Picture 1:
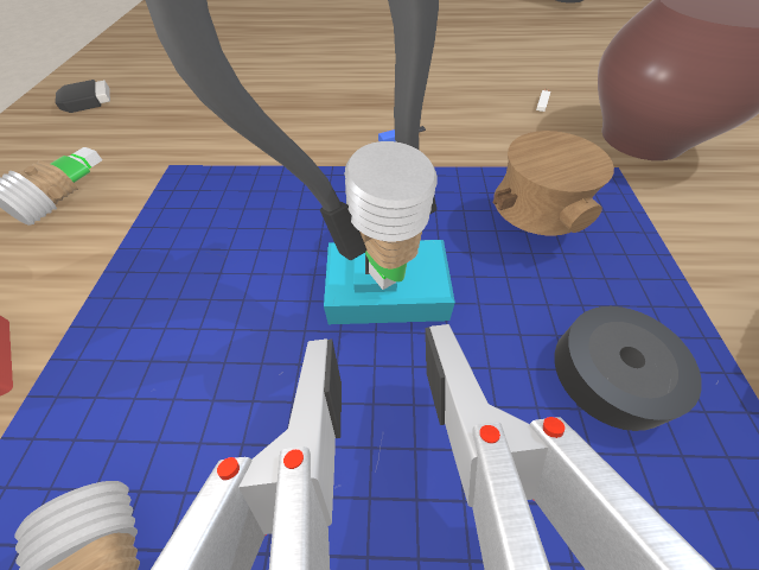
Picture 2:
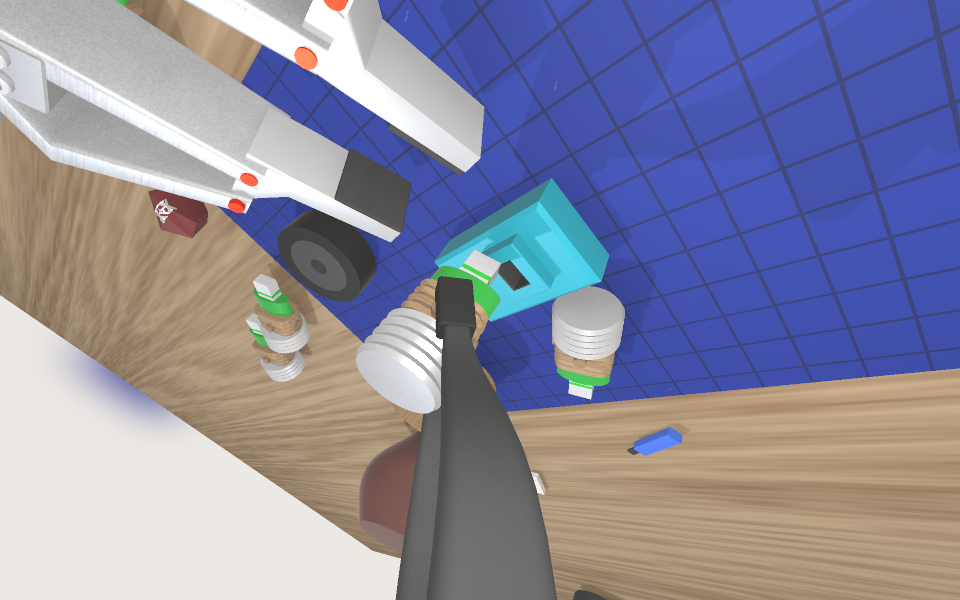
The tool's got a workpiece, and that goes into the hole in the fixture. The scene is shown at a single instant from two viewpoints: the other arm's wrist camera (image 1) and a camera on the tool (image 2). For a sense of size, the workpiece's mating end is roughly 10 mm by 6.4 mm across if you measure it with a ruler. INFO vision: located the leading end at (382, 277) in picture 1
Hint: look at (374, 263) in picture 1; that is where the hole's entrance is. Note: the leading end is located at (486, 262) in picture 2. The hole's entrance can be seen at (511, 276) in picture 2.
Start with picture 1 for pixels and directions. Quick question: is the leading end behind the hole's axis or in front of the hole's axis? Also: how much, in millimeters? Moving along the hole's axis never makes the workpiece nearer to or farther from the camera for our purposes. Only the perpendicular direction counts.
9 mm in front

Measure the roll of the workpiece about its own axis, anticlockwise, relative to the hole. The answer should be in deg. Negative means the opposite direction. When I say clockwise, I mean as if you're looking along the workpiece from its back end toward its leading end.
33.4

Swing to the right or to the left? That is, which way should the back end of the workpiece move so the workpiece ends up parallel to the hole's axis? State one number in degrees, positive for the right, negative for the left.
-2.9

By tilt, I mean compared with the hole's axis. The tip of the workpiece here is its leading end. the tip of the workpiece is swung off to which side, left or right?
left

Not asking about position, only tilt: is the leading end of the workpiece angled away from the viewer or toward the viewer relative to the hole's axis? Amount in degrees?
3.8° away
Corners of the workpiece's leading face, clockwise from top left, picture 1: (369, 273), (381, 266), (395, 282), (382, 290)
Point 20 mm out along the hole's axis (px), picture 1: (373, 228)
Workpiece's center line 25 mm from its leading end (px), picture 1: (385, 236)
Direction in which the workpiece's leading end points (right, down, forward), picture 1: [-0.04, 0.53, 0.84]
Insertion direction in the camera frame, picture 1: [0.01, 0.59, 0.81]
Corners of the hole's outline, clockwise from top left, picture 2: (494, 268), (509, 261), (529, 283), (513, 290)
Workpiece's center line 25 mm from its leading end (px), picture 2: (449, 311)
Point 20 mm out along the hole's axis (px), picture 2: (490, 316)
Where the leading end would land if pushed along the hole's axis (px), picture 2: (488, 258)
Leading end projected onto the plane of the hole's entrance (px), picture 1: (382, 281)
